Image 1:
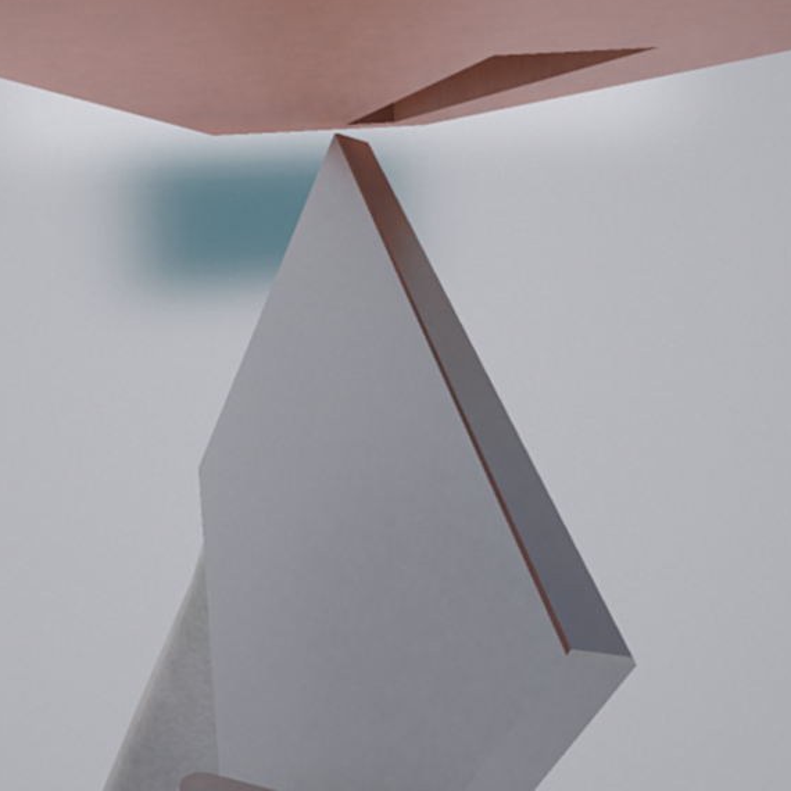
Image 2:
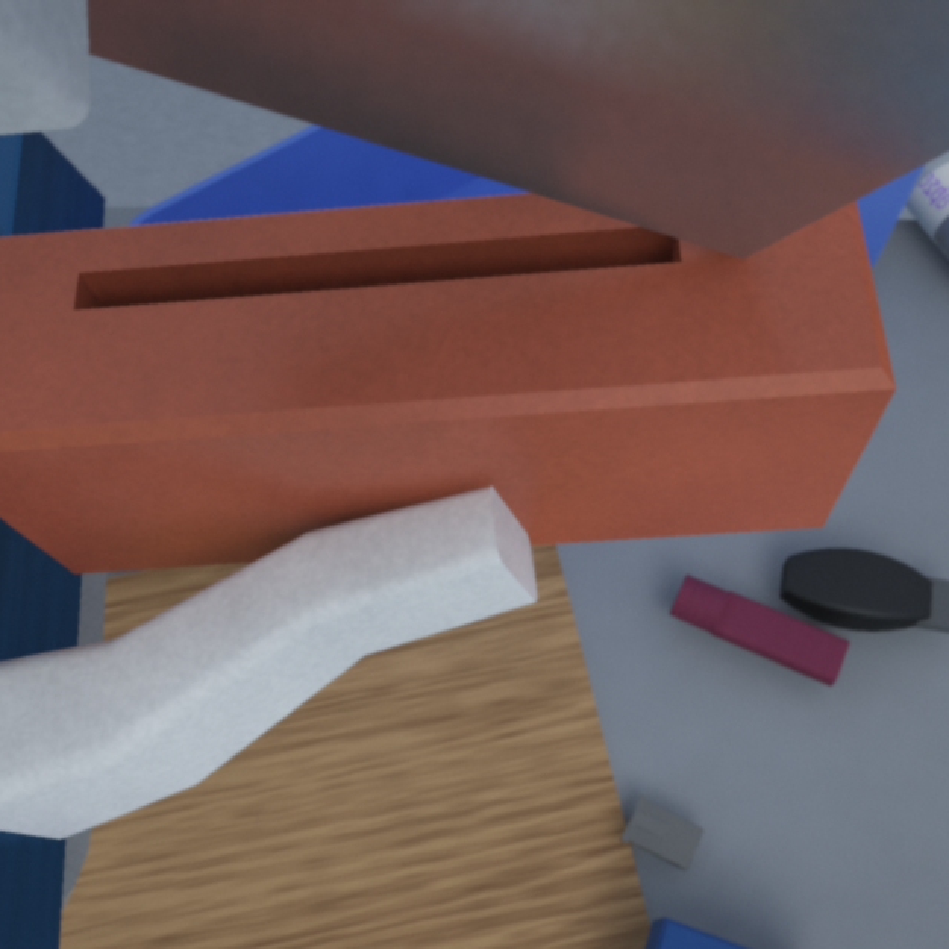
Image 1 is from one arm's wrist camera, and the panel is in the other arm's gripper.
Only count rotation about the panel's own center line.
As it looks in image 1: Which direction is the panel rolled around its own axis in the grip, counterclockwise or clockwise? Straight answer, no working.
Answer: counterclockwise
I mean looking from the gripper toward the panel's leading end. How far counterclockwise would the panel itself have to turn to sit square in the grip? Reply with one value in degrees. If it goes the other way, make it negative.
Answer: 15
